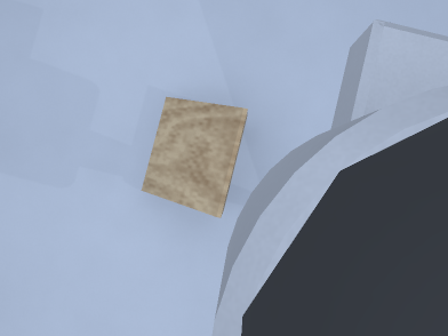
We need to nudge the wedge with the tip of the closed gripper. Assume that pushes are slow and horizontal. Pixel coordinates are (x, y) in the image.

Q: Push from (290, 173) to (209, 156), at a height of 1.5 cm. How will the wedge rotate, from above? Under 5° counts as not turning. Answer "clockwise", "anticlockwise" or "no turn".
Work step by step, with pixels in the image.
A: In the image, it goes mostly left.
The center of mass is at (204, 155).
The push's line passes through the center of mass.
Pushing left, through the center of mass, slides it with almost no turn.
Answer: no turn
